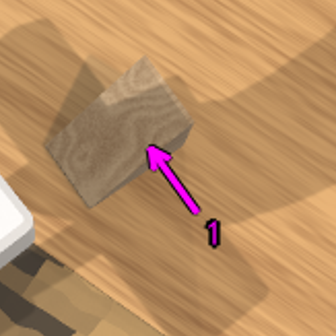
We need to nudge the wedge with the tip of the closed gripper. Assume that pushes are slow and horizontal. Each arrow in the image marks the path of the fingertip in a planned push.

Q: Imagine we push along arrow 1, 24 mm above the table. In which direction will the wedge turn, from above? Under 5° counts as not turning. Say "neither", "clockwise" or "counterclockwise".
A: neither
